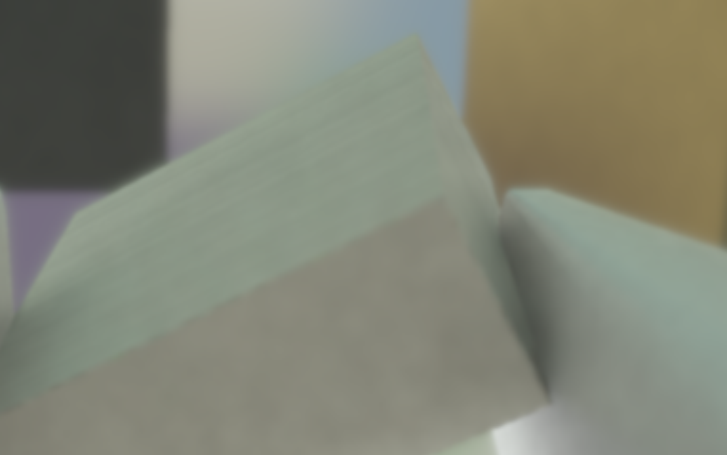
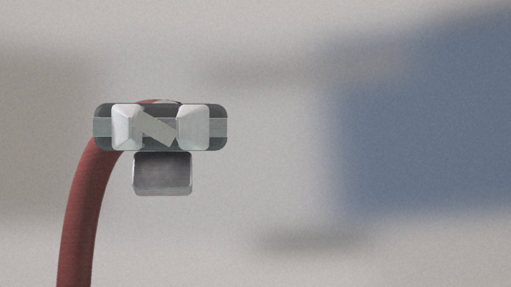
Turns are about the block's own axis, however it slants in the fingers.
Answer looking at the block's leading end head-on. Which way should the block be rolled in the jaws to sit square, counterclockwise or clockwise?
Counterclockwise

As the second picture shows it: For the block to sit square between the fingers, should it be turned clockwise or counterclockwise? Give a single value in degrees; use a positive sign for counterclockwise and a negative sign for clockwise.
29

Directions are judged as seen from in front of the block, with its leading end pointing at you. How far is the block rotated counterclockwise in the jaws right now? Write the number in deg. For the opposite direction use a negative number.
-29
